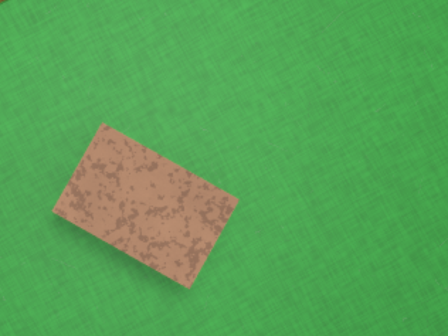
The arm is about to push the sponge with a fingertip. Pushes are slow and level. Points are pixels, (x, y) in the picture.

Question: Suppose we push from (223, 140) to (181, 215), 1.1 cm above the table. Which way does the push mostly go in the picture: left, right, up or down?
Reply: down

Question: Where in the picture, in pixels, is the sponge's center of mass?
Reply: (144, 205)

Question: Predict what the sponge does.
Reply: It slides, and turns clockwise by about 25° (seen from above).
